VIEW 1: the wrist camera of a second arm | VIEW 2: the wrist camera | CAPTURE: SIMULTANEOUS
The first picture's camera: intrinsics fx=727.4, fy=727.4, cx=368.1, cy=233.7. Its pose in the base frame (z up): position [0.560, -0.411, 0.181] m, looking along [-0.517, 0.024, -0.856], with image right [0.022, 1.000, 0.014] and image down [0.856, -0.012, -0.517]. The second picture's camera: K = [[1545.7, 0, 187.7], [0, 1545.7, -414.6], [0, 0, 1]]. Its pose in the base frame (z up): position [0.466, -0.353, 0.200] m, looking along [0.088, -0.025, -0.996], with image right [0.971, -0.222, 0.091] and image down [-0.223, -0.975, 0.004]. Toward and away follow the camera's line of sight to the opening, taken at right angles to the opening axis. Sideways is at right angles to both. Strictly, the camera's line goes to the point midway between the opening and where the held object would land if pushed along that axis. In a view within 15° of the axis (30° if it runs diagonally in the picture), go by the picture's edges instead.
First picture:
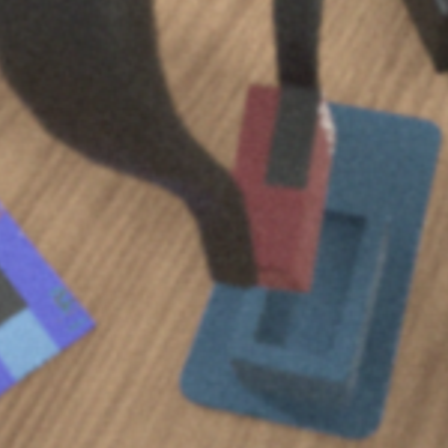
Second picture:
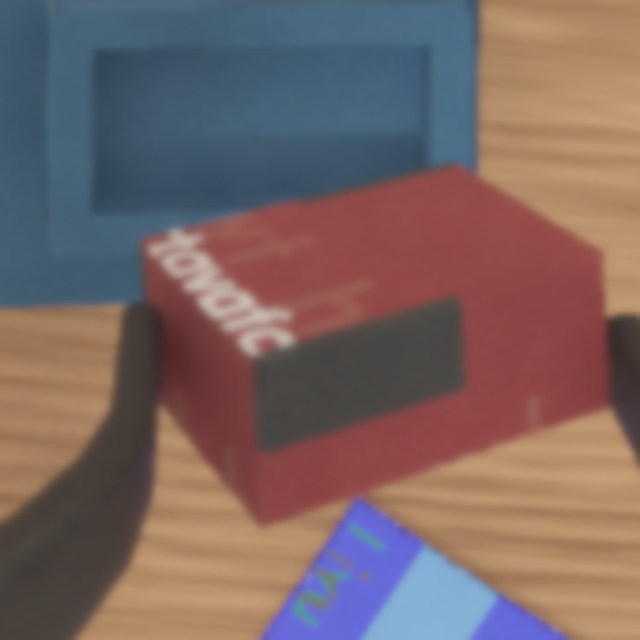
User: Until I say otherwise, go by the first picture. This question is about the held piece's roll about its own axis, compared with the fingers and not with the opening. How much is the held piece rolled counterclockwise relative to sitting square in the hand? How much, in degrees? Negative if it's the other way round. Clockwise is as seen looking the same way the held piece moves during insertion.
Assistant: 4.2
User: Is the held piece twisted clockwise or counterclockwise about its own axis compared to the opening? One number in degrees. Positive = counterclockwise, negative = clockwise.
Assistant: 4.1
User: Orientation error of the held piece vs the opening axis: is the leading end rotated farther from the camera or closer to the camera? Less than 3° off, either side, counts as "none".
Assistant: farther
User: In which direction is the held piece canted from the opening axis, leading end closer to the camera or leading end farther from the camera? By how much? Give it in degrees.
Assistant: 17.9° farther
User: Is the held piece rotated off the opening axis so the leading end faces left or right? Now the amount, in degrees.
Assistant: 6.4° right
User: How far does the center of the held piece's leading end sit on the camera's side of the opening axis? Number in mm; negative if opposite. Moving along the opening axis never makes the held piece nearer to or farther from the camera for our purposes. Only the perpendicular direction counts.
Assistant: -1.2
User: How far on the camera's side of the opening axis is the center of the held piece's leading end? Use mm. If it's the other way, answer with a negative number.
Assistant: -1.2
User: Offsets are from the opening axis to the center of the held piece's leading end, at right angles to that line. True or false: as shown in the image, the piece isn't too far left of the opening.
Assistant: False
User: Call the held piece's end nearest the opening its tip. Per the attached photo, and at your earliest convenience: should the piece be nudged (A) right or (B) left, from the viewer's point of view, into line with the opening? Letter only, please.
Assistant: A
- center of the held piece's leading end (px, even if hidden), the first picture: (290, 209)
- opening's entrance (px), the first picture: (312, 276)
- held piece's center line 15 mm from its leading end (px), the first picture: (278, 189)
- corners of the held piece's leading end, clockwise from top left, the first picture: (274, 132), (331, 139), (307, 290), (247, 282)
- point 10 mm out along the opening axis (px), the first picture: (310, 256)
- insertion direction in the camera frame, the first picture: [-0.01, 0.52, 0.86]
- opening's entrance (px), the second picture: (263, 128)
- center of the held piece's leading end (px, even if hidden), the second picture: (303, 267)
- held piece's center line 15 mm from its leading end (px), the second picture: (384, 335)
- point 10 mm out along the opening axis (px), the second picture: (275, 161)
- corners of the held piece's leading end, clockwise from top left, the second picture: (143, 242), (444, 167), (450, 289), (151, 376)
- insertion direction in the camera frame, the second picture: [-0.09, 0.00, 1.00]
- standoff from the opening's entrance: 28.8 mm
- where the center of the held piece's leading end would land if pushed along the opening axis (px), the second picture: (262, 157)
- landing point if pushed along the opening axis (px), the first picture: (299, 273)
